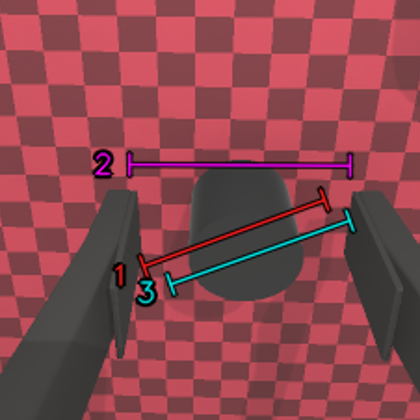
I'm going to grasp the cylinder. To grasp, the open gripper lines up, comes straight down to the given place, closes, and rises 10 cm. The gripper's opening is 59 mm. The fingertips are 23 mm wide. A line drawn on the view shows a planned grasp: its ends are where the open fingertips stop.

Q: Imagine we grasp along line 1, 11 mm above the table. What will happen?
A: It's held firmly, and lifts cleanly.
